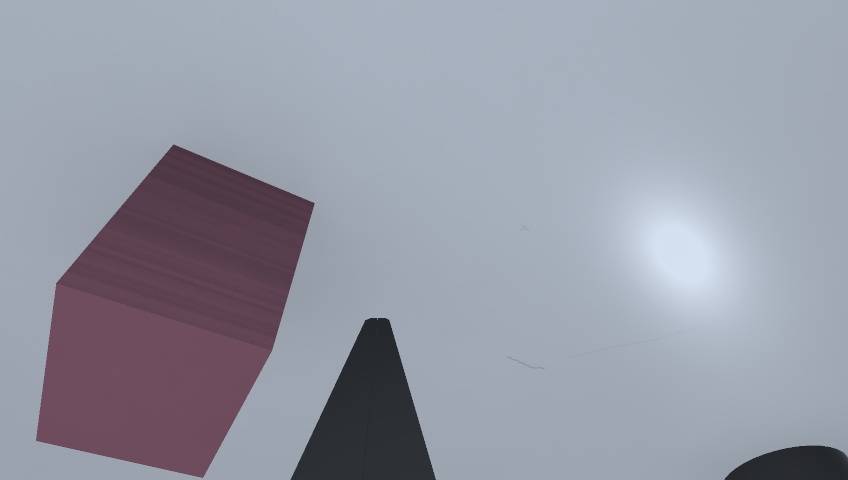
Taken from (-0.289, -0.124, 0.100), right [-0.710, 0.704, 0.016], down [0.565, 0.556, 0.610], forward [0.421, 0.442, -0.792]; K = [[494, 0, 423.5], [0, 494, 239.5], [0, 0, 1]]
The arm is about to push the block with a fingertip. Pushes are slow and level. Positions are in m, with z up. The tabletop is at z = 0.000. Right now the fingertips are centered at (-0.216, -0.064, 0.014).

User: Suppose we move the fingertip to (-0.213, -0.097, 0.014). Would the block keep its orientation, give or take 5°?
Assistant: No

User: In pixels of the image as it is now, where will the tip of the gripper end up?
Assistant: (258, 264)

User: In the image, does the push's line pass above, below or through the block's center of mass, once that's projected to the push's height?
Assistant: Above it

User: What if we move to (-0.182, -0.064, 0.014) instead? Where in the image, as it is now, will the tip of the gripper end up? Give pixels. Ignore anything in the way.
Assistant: (298, 388)
